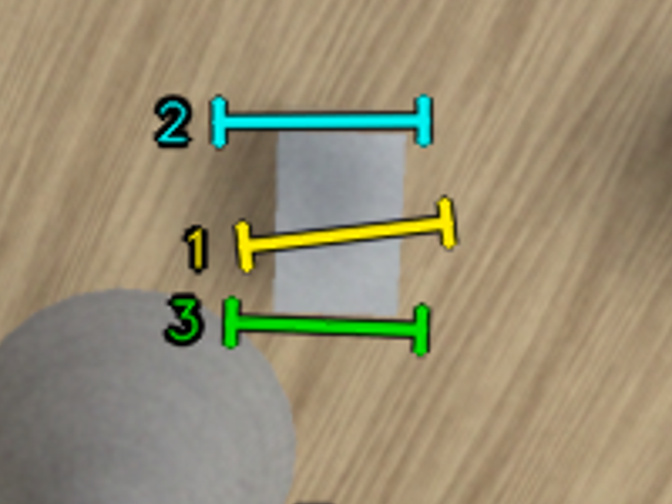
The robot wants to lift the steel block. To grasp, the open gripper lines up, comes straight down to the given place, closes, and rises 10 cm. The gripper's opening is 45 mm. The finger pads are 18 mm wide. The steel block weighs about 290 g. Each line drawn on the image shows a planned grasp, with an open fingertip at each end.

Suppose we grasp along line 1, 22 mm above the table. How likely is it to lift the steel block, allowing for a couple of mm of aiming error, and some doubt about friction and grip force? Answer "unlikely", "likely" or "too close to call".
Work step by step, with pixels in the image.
Open fingertips: [244, 246] and [446, 222]
Way in: clear.
The fingers overlap it by 16 mm from their tips.
Width at the pads: 27 mm
Once gripped, the pads press on it head-on.
Weight: about 290 g
Center of mass: [337, 204], 6 mm horizontally from the middle of where it's gripped
The pads can hold that.
Answer: likely
